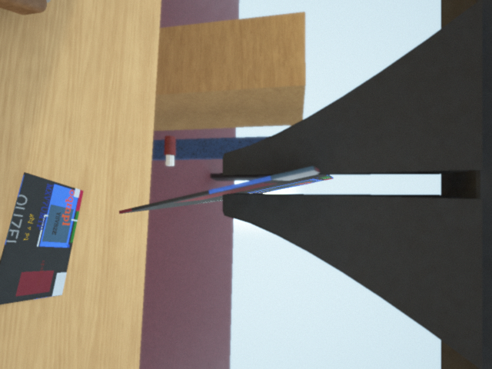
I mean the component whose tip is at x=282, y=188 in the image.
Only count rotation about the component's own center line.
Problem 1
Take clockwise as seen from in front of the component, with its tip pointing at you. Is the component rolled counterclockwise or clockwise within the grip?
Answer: clockwise
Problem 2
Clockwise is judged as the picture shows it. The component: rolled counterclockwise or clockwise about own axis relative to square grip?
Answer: counterclockwise
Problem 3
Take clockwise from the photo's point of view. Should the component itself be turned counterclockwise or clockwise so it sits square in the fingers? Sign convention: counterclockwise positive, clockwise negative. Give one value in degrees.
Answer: -11.9
